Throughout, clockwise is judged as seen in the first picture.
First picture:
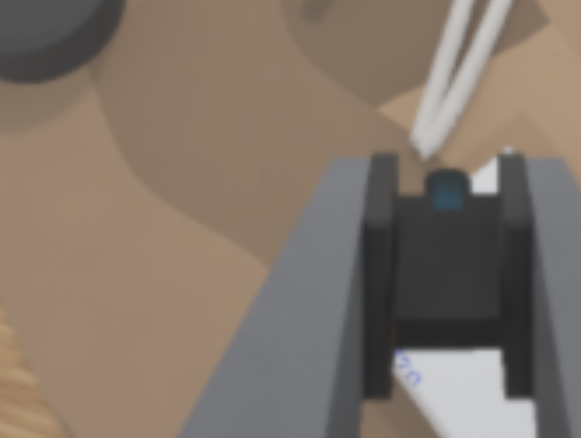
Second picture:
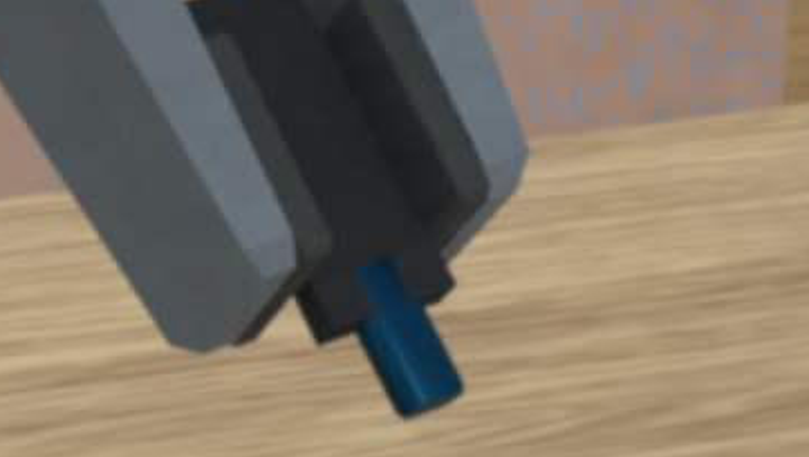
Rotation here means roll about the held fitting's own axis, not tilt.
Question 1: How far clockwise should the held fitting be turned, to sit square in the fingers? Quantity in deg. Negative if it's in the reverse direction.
1
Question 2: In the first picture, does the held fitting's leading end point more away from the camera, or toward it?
Away
